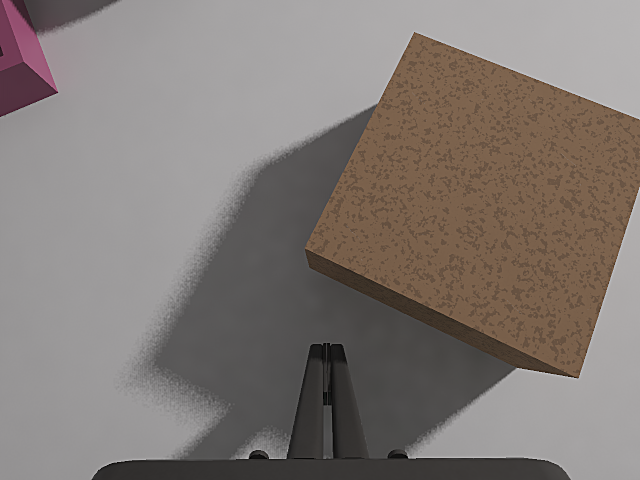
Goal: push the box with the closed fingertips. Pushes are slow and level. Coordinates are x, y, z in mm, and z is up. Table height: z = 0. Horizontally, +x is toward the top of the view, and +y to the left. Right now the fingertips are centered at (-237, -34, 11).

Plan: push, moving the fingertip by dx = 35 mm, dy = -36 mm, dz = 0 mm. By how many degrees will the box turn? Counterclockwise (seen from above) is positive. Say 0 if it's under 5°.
0
